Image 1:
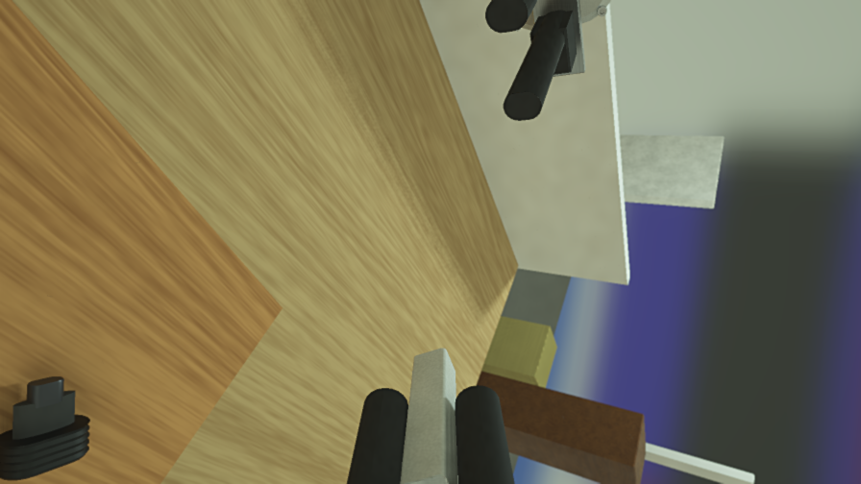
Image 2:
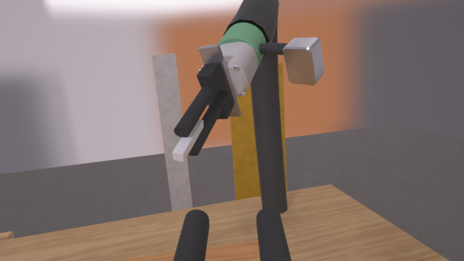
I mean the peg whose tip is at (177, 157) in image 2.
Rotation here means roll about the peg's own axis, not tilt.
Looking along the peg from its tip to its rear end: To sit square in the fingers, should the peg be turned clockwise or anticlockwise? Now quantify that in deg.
18° anticlockwise
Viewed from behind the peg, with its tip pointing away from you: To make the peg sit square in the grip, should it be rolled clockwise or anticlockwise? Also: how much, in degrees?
18° clockwise
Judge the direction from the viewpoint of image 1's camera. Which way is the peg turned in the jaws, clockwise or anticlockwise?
Anticlockwise
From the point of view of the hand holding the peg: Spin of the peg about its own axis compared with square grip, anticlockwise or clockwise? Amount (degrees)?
18° anticlockwise
